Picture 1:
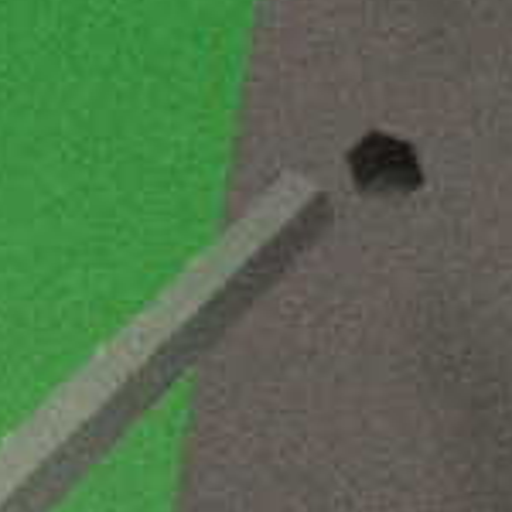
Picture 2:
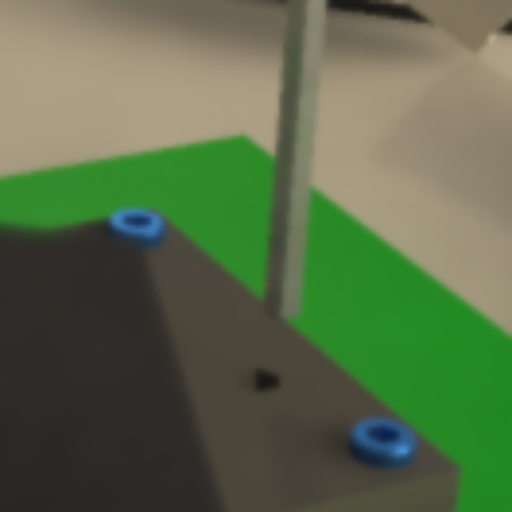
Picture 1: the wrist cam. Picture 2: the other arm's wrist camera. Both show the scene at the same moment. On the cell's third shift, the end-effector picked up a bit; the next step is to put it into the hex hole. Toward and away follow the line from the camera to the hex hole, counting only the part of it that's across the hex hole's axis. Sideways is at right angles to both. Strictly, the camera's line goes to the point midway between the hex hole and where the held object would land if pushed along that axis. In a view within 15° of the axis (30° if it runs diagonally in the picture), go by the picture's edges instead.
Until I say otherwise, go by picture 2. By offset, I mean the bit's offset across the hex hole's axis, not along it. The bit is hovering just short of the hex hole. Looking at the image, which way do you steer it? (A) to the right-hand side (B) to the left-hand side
B

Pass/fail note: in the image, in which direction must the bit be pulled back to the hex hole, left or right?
Left

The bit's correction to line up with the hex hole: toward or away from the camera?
Toward
